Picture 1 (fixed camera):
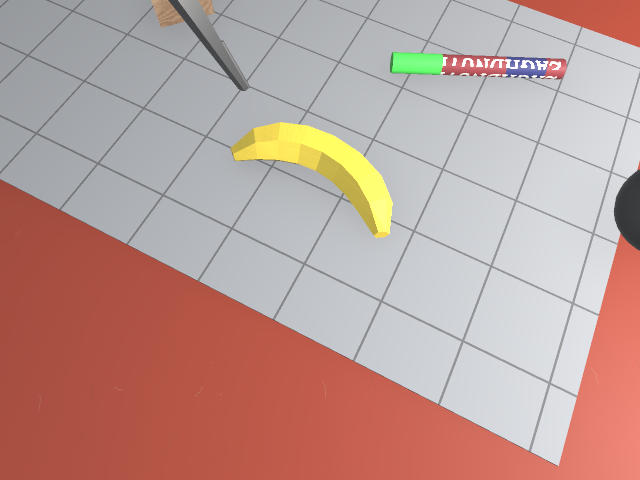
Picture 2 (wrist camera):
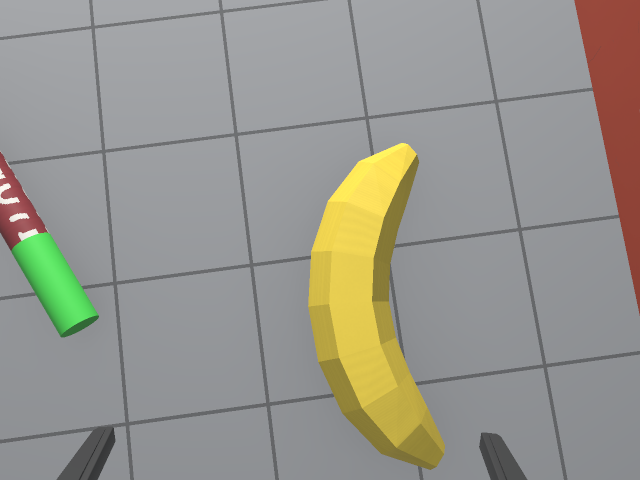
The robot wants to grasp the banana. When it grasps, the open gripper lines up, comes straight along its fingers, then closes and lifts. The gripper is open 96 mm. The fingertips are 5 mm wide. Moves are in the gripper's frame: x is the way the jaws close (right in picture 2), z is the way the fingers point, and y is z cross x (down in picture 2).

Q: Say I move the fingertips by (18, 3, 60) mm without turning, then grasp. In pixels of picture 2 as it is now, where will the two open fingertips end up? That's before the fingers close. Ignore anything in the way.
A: (218, 328) and (486, 332)

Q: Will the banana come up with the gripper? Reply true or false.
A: false

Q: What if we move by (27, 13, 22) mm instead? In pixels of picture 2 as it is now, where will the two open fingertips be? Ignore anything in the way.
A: (230, 419) and (544, 424)
